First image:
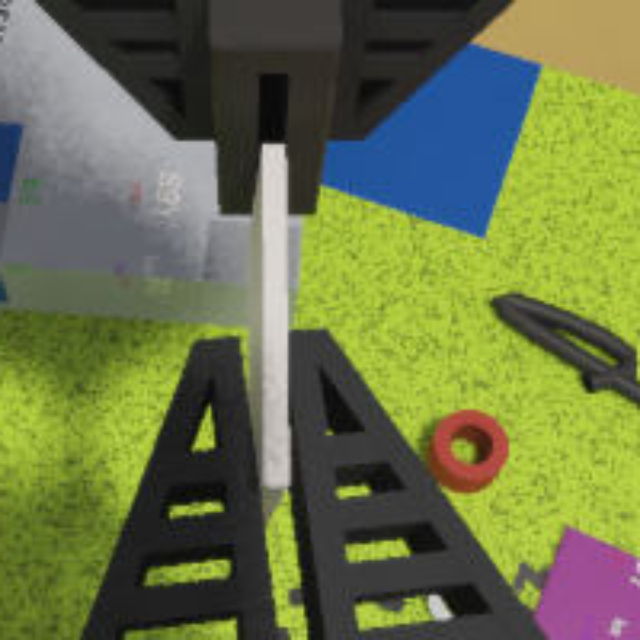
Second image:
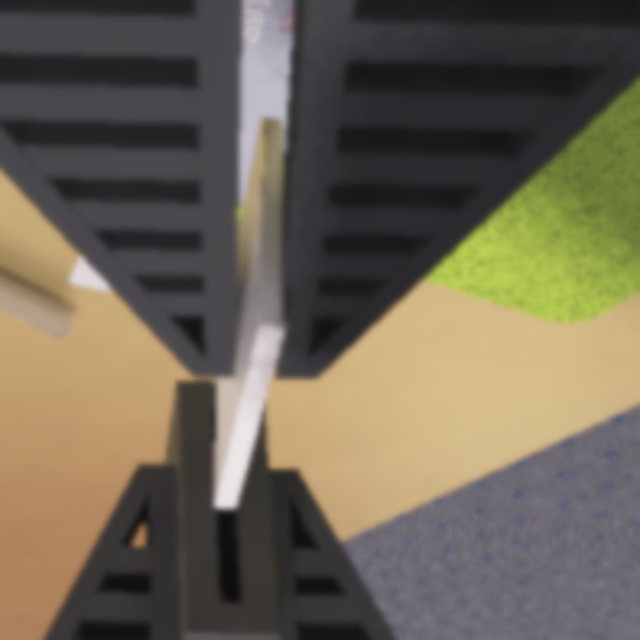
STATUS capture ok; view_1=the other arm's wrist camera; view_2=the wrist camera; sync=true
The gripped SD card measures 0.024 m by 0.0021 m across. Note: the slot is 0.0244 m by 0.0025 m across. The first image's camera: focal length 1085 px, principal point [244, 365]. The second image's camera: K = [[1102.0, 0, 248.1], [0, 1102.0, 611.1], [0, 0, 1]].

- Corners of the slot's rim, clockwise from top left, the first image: [259, 74], [290, 74], [280, 202], [256, 202]
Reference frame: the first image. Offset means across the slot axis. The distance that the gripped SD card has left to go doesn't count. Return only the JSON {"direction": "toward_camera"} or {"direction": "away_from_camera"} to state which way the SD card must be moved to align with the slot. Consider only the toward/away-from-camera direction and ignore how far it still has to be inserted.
{"direction": "toward_camera"}
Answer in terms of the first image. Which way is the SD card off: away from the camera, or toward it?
away
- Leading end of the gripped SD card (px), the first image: [264, 199]
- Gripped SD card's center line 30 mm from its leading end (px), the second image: [268, 233]
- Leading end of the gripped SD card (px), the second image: [226, 415]
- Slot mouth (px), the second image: [226, 502]
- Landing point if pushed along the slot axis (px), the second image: [226, 416]
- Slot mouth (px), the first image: [271, 145]
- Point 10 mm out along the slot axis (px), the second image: [238, 455]
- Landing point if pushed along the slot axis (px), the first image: [264, 198]
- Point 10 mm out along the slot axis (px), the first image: [271, 245]
